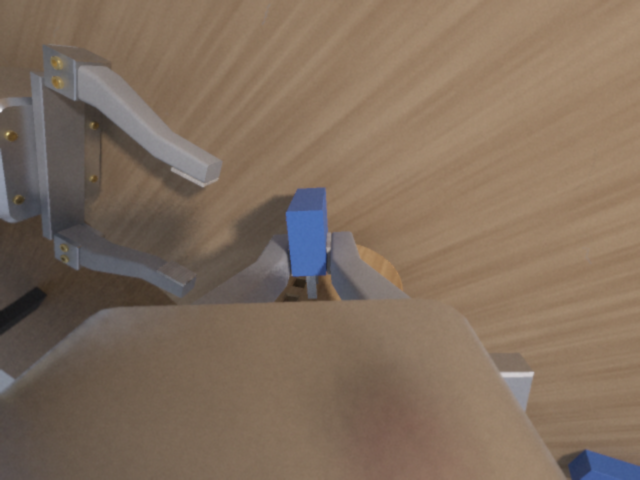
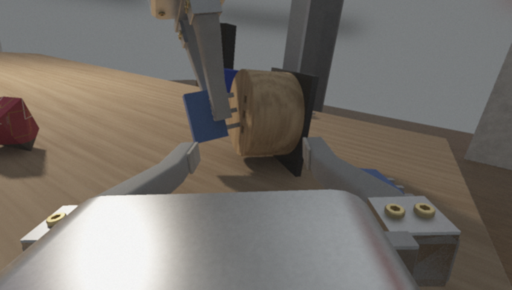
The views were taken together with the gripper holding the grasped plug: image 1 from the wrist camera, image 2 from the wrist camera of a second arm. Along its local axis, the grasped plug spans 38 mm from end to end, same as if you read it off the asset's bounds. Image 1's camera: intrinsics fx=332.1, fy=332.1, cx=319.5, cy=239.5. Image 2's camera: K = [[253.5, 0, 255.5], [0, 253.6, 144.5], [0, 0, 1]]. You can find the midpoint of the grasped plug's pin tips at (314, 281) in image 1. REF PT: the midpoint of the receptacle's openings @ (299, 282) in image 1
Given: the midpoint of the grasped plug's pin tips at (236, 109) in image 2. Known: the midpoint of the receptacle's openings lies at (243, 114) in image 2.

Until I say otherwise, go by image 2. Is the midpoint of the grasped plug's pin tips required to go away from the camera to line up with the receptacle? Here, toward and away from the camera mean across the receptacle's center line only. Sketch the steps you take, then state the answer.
Image 2: leading end at (236, 109), receptacle at (243, 114)
Image 1: leading end at (314, 281), receptacle at (299, 282)
Let g be the gap along the axis, d the offset away from image 2's camera, and s the offset downward in image 2
s ≈ -3.8 mm
In image 2 it looks 5.7 mm out along the axis: 0.95 g + 0.31 d = 5.7
In image 1 it looks 6.4 mm across the axis (right is positive): 0.97 d + 0.23 s = 6.4
Solving: g = 3.6 mm, d = 7.5 mm
=> no

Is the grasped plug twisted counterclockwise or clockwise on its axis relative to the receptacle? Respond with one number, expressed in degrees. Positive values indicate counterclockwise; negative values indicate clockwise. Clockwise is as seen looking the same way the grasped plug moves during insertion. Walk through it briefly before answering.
Across its leading end, its midline runs from (232, 92) to (240, 126)
Matched to the receptacle, that would run from (234, 92) to (238, 125)
So it's rolled about 17° counterclockwise
=> +17

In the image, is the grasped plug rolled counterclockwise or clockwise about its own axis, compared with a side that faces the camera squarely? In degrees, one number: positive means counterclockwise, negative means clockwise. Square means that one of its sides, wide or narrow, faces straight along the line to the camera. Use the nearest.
+1

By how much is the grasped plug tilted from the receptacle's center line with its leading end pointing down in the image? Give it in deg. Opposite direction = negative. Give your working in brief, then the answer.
Leading end at (236, 109)
30 mm back along its center line: (199, 117)
If it were straight, that would be at (198, 108)
The difference has a component of 8.8 px down in the image
At about 1.32 px/mm, that's 8.8 / 1.32 = 6.7 mm
Its rear end leans asin(6.7 / 30) = 13° that way, so its leading end points up in the image
=> -13

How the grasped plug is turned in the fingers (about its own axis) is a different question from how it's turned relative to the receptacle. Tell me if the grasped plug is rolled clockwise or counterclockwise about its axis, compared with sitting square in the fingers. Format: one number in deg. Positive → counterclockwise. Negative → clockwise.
0

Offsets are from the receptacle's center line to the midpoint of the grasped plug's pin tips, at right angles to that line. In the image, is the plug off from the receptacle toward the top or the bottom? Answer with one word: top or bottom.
top

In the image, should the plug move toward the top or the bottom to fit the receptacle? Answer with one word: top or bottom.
bottom

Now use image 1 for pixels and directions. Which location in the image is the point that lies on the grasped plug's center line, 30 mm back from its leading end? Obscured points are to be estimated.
(309, 217)

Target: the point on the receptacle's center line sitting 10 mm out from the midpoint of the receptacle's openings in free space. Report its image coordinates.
(297, 265)

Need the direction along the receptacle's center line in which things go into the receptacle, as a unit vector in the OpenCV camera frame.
[0.07, 0.82, 0.56]

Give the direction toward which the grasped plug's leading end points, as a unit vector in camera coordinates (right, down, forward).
[0.06, 0.93, 0.36]

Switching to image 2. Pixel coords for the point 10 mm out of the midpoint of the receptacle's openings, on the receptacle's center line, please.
(231, 114)

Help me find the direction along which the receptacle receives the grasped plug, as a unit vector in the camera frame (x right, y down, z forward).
[0.93, -0.02, 0.36]

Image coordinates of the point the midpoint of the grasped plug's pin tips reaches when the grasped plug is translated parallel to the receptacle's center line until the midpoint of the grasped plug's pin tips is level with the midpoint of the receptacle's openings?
(240, 109)

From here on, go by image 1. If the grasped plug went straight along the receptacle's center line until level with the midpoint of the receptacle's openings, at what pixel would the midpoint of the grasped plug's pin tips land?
(315, 287)

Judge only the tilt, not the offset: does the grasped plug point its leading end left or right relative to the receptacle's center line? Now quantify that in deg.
left, 2°
